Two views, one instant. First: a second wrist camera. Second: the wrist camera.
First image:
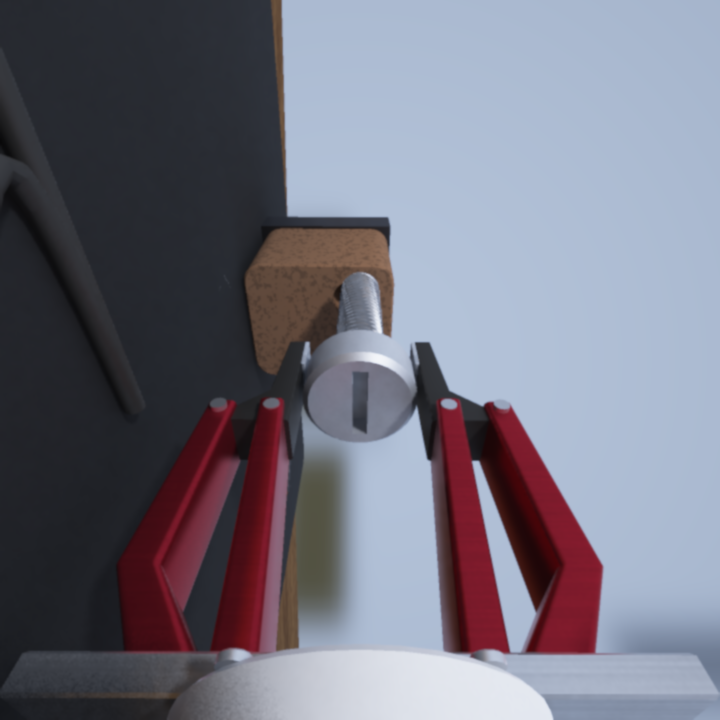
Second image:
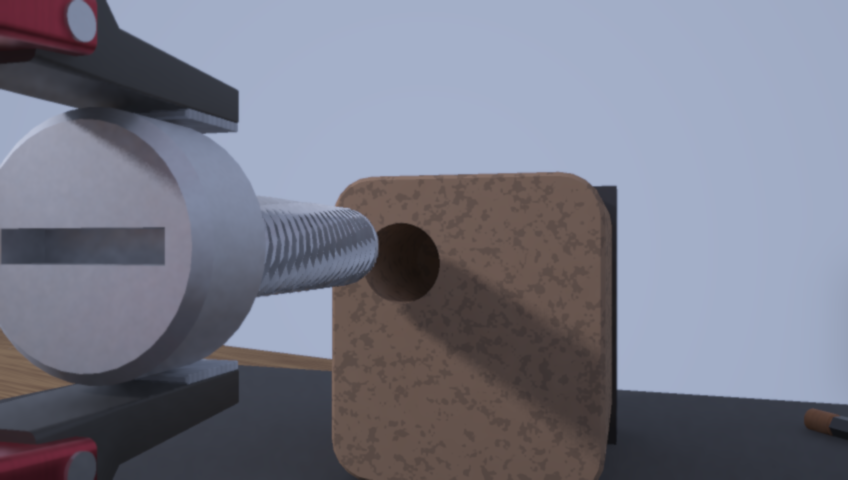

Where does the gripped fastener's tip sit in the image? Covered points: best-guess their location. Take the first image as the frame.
[360, 289]

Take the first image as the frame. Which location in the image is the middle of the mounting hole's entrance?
[351, 299]

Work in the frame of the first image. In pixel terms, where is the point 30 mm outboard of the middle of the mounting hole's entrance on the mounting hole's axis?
[351, 325]

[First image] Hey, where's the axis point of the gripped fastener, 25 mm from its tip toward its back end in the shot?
[360, 311]

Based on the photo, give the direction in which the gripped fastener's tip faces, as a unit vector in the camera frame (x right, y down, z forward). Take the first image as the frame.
[0.00, -0.54, 0.84]

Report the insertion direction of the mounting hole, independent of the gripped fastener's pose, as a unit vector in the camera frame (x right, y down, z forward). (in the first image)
[-0.01, -0.55, 0.83]

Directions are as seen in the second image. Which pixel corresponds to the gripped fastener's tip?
[343, 246]

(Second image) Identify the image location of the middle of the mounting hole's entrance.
[400, 263]

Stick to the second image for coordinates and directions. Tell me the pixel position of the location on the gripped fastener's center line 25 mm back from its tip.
[301, 246]

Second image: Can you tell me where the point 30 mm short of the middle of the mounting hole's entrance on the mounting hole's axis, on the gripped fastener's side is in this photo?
[362, 265]

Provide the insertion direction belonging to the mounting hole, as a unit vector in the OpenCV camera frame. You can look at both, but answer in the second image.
[0.26, 0.01, 0.97]

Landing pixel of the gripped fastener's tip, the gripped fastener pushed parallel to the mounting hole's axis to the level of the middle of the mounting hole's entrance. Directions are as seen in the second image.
[360, 246]

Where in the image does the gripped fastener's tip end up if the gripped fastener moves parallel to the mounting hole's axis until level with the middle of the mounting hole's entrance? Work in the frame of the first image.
[359, 280]

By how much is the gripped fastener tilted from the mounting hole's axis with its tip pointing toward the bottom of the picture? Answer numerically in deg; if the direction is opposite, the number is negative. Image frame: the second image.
0

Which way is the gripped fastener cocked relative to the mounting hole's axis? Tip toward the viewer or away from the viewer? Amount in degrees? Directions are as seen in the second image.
1° toward

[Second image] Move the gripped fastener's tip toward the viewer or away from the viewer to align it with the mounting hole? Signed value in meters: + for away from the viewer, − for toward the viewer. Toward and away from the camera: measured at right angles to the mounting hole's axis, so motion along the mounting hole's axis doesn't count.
-0.0112

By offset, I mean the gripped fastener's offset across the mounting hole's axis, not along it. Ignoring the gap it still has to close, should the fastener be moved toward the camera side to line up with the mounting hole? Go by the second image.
Yes

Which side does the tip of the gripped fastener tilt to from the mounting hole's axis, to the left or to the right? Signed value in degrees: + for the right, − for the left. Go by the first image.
0
